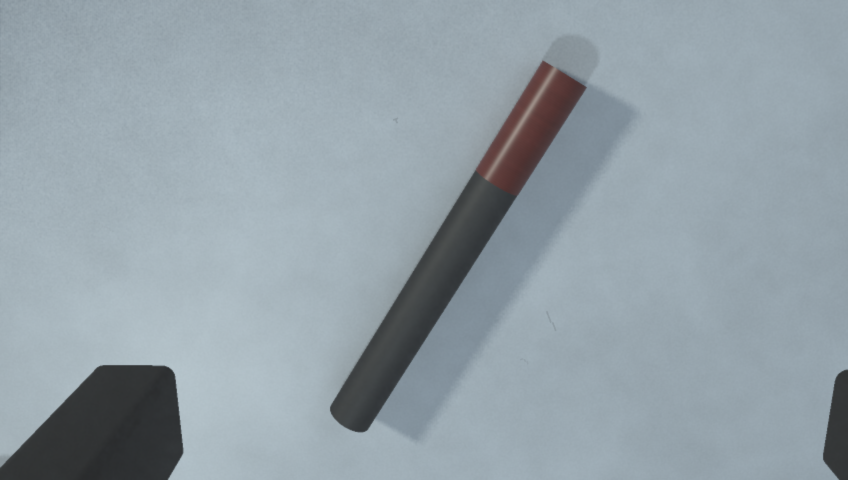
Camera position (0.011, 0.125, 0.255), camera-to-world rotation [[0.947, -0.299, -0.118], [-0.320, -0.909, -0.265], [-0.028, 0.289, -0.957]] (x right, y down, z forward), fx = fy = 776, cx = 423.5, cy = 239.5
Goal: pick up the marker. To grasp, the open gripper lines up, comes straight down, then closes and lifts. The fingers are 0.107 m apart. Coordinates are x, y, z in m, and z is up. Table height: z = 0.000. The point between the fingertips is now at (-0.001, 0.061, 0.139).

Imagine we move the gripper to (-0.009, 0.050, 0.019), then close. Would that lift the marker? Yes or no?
No
